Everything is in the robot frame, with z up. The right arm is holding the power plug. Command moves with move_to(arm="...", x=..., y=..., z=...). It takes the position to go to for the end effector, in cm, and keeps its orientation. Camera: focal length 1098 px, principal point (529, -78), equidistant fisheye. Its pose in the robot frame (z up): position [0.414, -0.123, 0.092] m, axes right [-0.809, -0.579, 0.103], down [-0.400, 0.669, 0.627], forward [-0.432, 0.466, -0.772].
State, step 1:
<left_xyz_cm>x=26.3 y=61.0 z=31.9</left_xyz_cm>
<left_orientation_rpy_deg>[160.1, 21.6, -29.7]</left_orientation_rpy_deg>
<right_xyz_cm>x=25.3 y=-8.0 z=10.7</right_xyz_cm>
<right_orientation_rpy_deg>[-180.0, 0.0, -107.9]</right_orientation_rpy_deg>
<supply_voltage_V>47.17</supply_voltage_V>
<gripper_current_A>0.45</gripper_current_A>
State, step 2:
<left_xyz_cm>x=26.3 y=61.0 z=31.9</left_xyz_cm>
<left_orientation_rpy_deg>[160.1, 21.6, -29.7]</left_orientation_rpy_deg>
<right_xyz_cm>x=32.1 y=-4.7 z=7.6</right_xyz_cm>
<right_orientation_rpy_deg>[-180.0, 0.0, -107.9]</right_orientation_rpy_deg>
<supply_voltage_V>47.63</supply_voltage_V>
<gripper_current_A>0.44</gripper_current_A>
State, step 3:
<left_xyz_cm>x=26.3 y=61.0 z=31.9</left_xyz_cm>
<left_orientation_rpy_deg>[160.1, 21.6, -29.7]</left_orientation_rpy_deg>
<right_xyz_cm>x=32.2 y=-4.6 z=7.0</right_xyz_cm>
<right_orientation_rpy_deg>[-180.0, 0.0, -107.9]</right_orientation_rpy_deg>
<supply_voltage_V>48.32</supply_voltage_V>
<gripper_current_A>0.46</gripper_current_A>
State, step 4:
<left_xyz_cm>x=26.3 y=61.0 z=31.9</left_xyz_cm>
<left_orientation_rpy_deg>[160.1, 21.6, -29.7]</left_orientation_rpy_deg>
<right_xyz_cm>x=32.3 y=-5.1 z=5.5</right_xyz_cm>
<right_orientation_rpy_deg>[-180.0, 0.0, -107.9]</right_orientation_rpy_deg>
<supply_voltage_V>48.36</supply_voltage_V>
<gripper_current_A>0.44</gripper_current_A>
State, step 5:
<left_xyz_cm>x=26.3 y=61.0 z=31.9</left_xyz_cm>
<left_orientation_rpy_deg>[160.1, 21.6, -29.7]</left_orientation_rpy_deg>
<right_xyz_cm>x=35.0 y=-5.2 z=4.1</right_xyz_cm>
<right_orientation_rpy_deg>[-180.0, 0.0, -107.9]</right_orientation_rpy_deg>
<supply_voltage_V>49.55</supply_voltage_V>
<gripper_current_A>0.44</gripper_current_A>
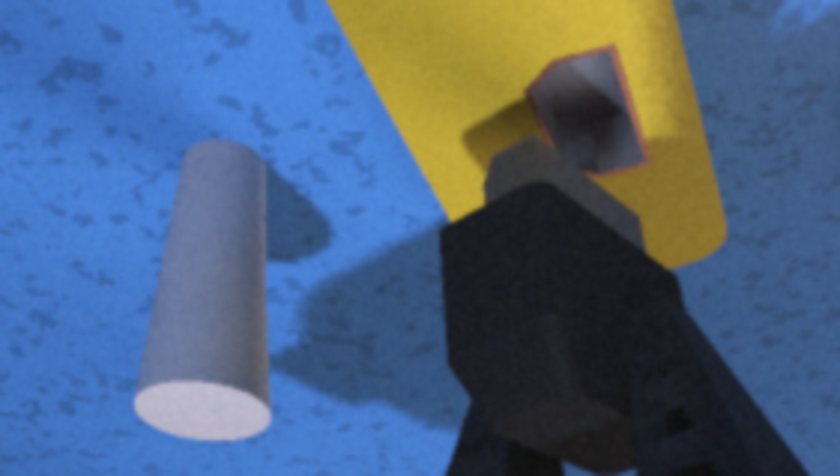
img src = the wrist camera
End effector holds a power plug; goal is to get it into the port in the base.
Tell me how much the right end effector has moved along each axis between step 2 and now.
x=2.9 y=-0.5 z=-3.5
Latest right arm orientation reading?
[-180.0, 0.0, -107.9]
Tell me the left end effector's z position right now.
31.9
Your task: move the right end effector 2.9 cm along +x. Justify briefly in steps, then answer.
Now at x=35.0 y=-5.2 z=4.1
Move by x=2.9 y=0.0 z=0.0
x: 35.0 + 2.9 = 37.9
y: -5.2 + 0.0 = -5.2
z: 4.1 + 0.0 = 4.1
Answer: move_to(arm="right", x=37.9, y=-5.2, z=4.1)
